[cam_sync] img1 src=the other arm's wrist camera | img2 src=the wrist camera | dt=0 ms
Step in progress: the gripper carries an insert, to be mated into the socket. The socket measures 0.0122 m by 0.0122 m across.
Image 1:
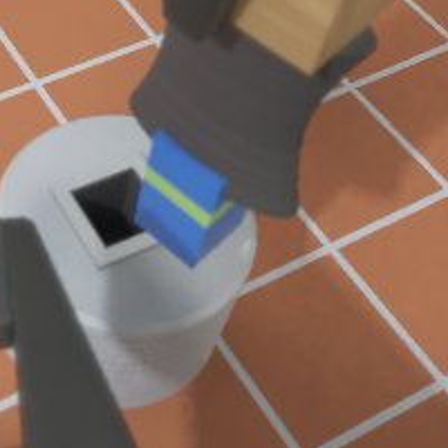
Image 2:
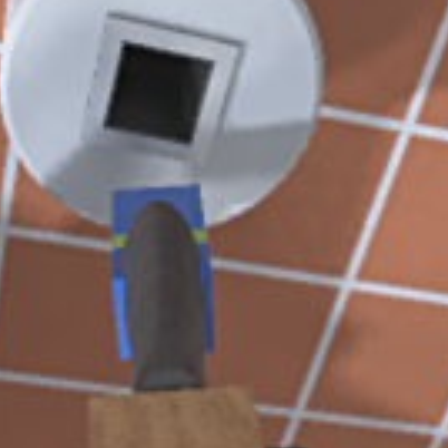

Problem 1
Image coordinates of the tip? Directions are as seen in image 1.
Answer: (185, 228)
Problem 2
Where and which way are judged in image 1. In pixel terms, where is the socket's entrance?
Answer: (119, 206)
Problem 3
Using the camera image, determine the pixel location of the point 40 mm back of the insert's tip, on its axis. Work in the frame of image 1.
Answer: (239, 57)
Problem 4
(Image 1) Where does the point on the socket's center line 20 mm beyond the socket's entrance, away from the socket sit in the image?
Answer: (136, 134)
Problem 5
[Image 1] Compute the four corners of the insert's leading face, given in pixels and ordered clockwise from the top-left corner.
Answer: (140, 226), (182, 190), (231, 229), (189, 268)
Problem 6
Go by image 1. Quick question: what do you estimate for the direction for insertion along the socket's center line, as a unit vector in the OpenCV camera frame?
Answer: [-0.03, 0.61, 0.79]
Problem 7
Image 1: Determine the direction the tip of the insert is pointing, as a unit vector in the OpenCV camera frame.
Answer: [-0.01, 0.59, 0.81]
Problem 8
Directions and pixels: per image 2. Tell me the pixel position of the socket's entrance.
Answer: (158, 94)
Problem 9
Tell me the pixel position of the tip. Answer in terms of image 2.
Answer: (157, 219)
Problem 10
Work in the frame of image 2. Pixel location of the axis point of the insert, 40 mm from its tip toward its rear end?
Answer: (171, 401)
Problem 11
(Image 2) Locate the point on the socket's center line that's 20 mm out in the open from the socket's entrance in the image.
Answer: (168, 161)
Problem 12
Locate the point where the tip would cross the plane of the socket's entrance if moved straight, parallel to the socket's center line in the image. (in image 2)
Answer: (153, 183)
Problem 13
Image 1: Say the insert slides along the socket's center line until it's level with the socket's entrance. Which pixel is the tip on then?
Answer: (174, 262)
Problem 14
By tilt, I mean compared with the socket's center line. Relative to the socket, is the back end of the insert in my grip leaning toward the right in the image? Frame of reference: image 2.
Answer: No
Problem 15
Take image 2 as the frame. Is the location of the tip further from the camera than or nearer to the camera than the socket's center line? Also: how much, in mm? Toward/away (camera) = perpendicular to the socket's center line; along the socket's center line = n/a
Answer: Further, 13.7 mm
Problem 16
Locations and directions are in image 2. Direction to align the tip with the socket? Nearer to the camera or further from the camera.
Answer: Nearer
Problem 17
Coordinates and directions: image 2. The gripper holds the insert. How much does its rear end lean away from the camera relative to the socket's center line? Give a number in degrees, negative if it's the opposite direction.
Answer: 0
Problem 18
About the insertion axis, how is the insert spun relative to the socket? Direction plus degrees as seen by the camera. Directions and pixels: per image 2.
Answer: CCW 17°
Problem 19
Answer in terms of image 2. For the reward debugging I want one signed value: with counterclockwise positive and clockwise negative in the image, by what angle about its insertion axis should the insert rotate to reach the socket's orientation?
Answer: -17°
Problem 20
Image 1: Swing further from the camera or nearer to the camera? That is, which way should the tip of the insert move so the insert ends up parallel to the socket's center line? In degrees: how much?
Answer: Nearer, 1°
